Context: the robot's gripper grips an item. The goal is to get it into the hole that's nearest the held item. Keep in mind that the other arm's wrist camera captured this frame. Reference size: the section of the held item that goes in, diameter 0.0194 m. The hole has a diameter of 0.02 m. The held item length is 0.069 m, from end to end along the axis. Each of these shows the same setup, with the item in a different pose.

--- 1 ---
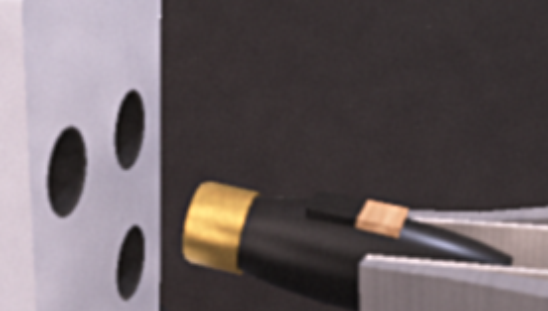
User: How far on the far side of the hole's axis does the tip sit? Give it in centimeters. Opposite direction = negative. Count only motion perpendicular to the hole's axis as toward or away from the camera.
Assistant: 1.01
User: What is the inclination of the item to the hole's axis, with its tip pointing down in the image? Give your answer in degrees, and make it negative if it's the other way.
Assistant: -5.4
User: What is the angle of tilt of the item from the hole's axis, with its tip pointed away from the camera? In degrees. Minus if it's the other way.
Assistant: -1.4

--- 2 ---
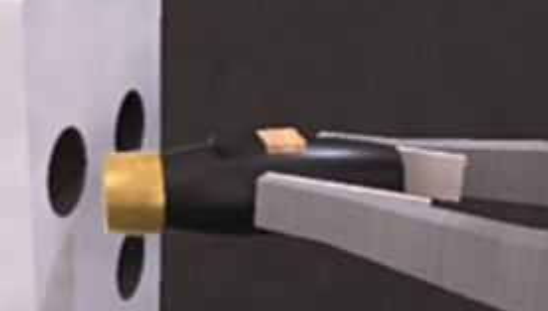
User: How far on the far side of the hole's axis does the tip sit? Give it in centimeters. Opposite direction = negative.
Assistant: 0.04
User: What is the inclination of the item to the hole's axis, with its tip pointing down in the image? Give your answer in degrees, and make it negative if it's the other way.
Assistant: 10.2
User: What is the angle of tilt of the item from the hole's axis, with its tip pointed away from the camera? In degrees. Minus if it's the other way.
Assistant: -25.4

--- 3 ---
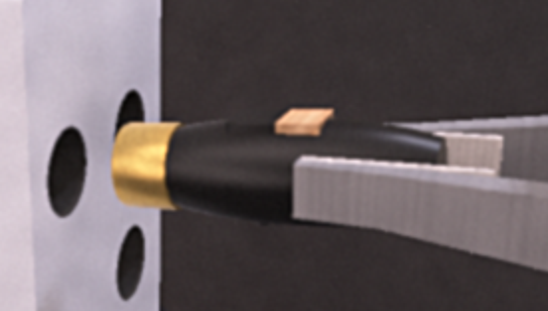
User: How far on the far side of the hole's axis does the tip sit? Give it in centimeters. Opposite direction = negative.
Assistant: -0.13
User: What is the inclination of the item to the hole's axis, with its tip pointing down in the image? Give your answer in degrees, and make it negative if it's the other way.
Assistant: 3.9
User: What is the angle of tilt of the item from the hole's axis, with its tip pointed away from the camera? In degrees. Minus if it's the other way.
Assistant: 3.9

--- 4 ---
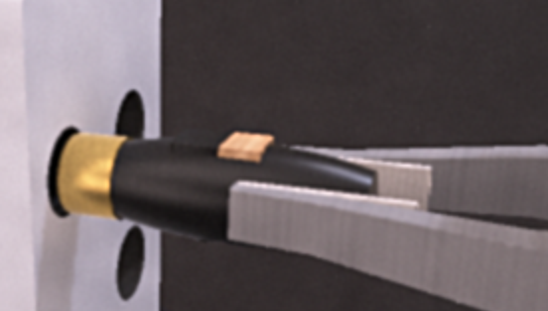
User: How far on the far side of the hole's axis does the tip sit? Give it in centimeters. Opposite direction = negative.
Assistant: 0.00
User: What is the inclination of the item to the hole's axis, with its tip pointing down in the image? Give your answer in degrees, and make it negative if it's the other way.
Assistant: 0.0
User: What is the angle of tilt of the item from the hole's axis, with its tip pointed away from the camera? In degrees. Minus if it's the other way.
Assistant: 0.0
